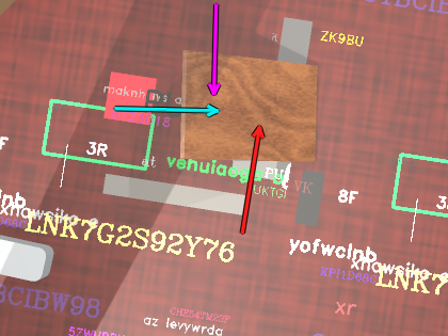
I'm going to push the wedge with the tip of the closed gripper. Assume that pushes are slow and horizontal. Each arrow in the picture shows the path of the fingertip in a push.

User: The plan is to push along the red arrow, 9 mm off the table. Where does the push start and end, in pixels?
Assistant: From (242, 232) to (259, 127)

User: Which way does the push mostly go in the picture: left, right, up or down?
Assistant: up

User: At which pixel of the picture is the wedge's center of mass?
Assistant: (235, 110)

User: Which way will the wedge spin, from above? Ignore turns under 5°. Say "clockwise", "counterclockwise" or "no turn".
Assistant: counterclockwise
